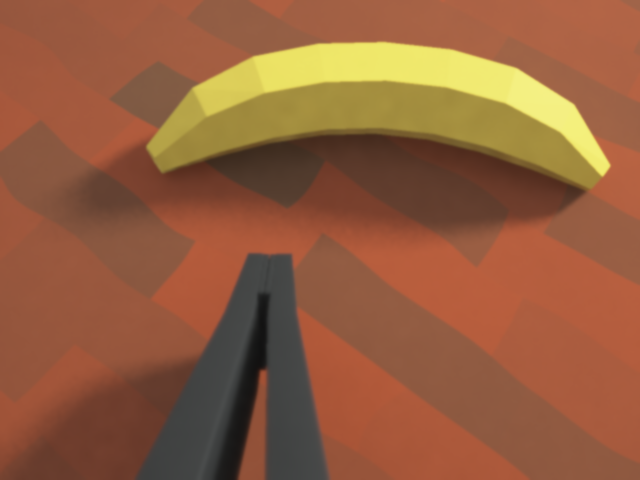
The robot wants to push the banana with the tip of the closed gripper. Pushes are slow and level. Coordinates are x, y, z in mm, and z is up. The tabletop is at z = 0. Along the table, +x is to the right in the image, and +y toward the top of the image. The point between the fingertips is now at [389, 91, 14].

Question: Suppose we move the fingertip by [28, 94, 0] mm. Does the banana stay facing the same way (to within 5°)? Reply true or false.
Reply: false
